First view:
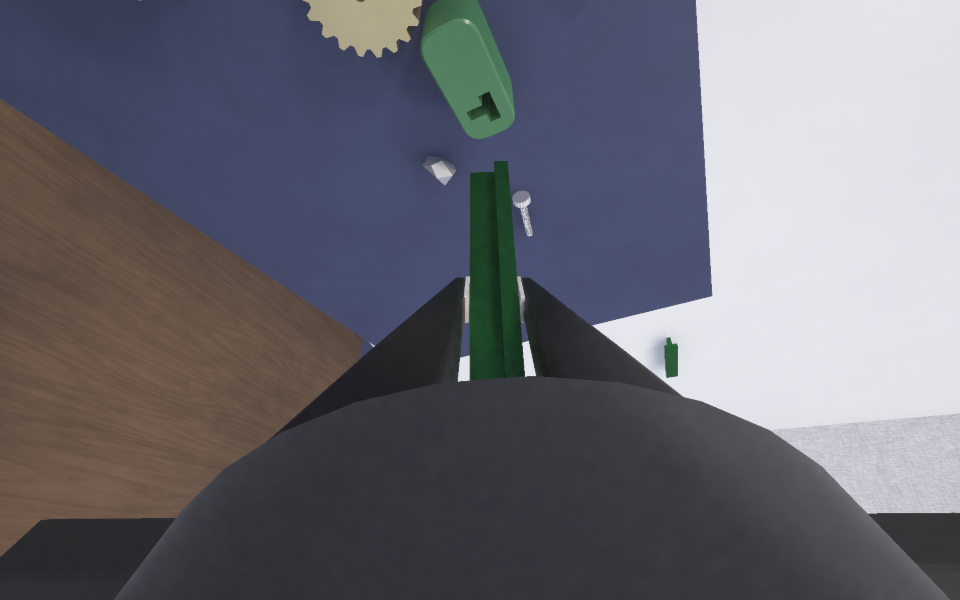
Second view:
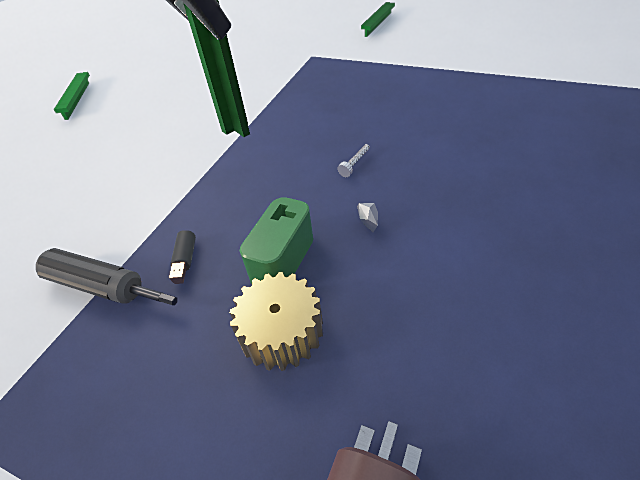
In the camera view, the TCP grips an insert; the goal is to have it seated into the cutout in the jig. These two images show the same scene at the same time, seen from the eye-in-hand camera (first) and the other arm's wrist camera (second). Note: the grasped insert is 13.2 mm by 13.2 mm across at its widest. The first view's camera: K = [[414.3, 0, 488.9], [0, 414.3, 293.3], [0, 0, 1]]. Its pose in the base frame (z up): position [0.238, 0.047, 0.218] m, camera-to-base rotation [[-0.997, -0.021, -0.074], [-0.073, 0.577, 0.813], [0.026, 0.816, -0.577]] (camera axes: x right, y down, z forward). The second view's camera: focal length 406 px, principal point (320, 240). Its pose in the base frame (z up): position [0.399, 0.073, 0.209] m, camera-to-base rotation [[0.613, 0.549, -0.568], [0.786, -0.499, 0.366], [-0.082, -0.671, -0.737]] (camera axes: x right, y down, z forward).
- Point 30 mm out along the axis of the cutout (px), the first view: (482, 148)
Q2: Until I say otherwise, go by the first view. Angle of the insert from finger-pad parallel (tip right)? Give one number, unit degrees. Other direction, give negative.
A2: -1
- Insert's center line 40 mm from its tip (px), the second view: (218, 50)
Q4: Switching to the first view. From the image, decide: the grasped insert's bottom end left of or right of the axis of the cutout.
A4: Right
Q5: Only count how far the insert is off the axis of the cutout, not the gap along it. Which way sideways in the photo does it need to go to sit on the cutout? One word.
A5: left
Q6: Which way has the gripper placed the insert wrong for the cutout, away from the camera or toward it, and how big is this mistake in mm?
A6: Toward the camera, 15.4 mm.
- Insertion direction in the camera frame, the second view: [0.08, 0.67, 0.74]
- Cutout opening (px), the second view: (285, 213)
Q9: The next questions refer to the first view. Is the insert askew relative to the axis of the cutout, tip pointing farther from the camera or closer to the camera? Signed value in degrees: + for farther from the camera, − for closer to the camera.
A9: 0
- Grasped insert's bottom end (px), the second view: (239, 130)
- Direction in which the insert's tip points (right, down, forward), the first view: [-0.03, -0.82, 0.58]
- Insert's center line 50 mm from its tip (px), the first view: (492, 289)
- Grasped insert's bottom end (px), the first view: (488, 176)
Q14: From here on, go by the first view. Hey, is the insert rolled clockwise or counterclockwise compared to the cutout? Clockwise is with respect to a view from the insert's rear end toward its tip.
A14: Clockwise
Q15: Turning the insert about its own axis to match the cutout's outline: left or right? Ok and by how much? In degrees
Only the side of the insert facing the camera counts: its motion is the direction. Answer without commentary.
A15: Left, 26 deg
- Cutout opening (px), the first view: (481, 110)
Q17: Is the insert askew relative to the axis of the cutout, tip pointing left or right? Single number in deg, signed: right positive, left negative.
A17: 0
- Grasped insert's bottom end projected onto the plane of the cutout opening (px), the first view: (484, 78)
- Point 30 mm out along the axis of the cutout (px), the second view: (277, 176)
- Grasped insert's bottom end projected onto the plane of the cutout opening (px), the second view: (264, 224)
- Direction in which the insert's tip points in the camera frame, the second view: [0.08, 0.67, 0.74]
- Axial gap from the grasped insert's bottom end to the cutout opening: 67.9 mm
